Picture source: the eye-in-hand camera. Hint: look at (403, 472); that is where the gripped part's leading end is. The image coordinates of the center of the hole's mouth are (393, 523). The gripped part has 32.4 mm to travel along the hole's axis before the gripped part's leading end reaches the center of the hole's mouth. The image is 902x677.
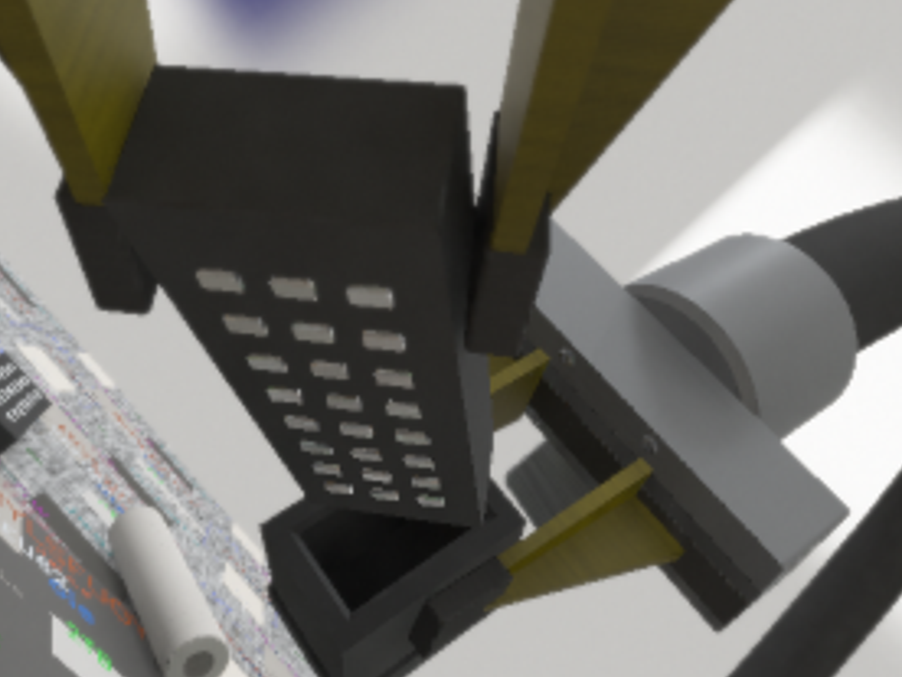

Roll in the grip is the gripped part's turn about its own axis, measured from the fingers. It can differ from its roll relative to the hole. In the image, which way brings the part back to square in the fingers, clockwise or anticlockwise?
anticlockwise
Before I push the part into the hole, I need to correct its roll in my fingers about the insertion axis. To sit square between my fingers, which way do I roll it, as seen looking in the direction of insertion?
Counterclockwise
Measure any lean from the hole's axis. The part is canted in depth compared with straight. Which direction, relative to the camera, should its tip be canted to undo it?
Toward the camera
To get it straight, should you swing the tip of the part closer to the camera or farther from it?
closer
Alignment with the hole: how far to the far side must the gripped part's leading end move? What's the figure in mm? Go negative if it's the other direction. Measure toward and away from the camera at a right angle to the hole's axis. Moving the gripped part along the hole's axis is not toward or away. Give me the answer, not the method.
2
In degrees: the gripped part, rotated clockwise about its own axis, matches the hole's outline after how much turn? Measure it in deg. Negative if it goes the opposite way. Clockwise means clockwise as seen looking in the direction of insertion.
-45.8
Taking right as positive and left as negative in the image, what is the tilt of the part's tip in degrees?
7.5°
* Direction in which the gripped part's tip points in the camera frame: [0.10, 0.49, 0.87]
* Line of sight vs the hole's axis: 22.0 degrees
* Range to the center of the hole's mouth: 23.9 cm
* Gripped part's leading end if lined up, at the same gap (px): (397, 464)
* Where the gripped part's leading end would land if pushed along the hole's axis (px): (399, 530)
